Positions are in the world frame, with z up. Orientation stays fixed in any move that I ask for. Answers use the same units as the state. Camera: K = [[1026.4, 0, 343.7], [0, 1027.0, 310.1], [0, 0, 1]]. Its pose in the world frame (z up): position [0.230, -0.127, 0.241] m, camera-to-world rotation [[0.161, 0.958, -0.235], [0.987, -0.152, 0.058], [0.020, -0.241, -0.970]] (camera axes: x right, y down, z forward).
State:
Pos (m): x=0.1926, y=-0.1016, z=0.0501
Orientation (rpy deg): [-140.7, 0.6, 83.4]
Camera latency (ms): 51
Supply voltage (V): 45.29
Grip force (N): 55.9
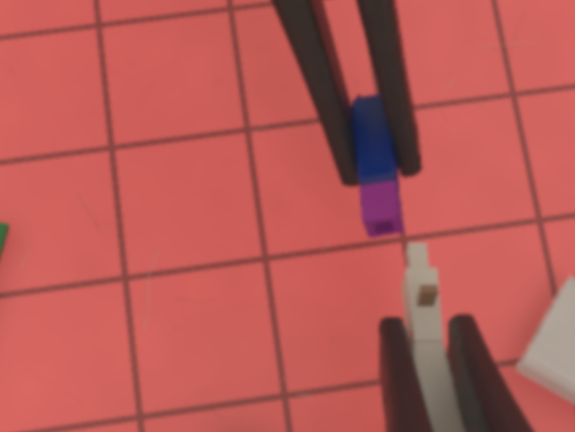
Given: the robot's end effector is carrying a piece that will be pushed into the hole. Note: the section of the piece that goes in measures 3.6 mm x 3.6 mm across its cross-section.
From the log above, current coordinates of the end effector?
x=0.1926, y=-0.1016, z=0.0501

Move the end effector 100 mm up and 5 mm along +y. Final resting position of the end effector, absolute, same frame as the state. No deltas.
x=0.1926, y=-0.0966, z=0.1501

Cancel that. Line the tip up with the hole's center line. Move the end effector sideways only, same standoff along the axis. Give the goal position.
x=0.1912, y=-0.1079, z=0.0536
